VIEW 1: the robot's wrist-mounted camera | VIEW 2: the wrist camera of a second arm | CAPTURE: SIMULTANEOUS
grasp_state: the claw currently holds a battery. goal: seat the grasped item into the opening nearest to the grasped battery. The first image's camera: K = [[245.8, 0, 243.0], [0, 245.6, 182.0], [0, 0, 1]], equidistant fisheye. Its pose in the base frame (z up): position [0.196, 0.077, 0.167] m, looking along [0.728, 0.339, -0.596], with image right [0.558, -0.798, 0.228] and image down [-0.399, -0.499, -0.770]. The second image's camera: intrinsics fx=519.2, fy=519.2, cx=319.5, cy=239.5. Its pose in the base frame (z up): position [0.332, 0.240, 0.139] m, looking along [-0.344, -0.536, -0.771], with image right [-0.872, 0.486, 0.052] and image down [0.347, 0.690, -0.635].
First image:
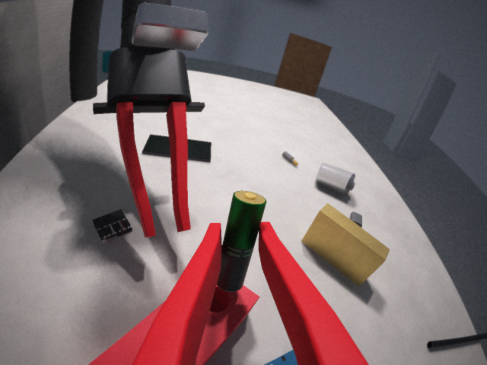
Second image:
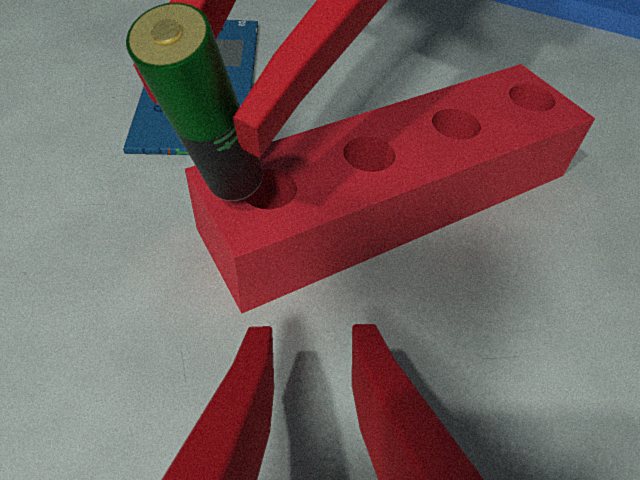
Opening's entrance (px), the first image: (215, 299)
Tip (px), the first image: (229, 282)
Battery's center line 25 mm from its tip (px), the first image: (235, 256)
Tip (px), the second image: (235, 176)
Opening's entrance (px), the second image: (268, 188)
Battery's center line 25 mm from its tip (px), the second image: (217, 137)
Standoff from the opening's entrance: 11.3 mm
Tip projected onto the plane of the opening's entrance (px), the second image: (237, 197)
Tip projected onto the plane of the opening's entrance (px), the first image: (226, 289)
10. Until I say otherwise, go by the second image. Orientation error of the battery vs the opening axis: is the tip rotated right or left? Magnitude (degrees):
Right, 10°
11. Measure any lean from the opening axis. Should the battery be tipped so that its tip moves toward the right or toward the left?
Its tip should move toward the left.
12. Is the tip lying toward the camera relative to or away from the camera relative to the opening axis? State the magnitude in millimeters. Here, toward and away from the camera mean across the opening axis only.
Toward, 3.9 mm
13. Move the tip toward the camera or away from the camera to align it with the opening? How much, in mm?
Away, 3.9 mm
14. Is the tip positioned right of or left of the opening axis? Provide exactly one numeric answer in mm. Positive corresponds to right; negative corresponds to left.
-12.2
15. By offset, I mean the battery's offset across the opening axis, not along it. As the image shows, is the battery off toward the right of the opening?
No
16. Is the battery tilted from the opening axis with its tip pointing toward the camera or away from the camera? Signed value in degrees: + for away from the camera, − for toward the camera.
16
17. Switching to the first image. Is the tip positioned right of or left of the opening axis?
Right
